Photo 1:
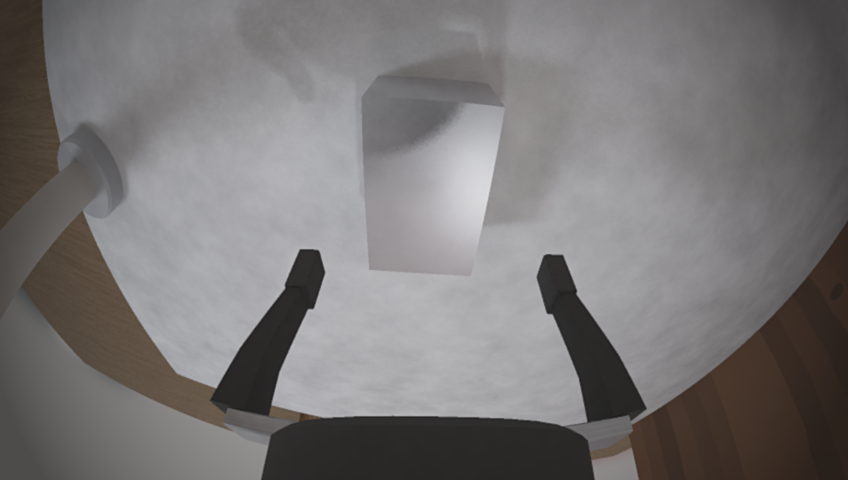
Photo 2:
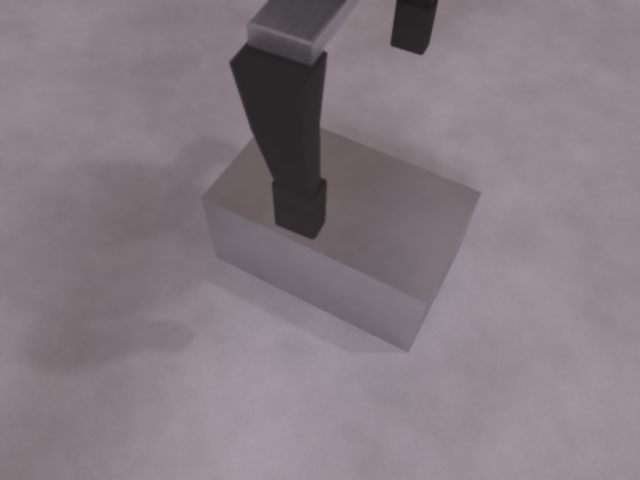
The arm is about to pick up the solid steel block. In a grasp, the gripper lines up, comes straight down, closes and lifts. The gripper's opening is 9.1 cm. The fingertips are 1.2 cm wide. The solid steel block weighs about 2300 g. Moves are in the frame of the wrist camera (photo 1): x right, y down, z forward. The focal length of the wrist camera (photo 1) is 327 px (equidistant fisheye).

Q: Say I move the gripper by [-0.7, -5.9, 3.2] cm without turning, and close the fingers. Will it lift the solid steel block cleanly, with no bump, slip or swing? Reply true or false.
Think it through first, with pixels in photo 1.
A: Open fingertips: [331, 146] and [503, 148]
Their height above the table: 2.6 cm
Way in: clear.
The fingers overlap it by 2.1 cm from their tips.
Width at the pads: 6.1 cm
Once gripped, the pads press on it head-on.
Weight: about 2300 g
Center of mass: [426, 177], 2.1 cm horizontally from the middle of where it's gripped
That's more twist than the pads can resist.
Answer: false
